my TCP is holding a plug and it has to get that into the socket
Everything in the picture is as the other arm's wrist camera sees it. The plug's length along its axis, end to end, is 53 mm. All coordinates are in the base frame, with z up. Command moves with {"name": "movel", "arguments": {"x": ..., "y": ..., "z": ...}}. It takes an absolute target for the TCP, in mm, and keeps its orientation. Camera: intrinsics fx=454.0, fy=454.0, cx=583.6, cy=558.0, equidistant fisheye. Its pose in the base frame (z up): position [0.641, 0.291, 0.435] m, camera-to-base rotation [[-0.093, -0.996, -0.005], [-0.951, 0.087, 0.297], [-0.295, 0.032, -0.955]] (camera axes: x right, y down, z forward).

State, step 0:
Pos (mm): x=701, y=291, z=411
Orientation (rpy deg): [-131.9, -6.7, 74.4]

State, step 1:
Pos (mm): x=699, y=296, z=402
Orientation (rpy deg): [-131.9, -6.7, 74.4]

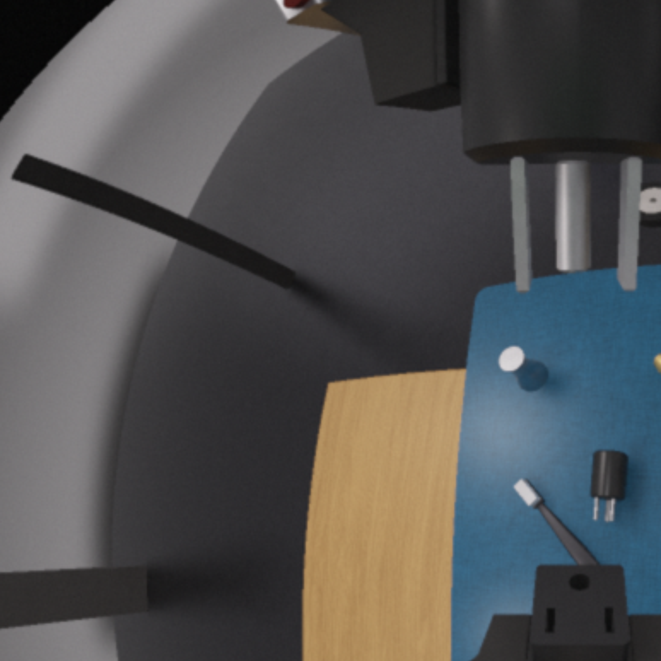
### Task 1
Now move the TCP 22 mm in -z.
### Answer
{"name": "movel", "arguments": {"x": 699, "y": 296, "z": 380}}
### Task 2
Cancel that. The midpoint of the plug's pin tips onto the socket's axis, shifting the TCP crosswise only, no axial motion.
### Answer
{"name": "movel", "arguments": {"x": 699, "y": 296, "z": 402}}
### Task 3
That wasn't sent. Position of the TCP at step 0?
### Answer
x=701, y=291, z=411
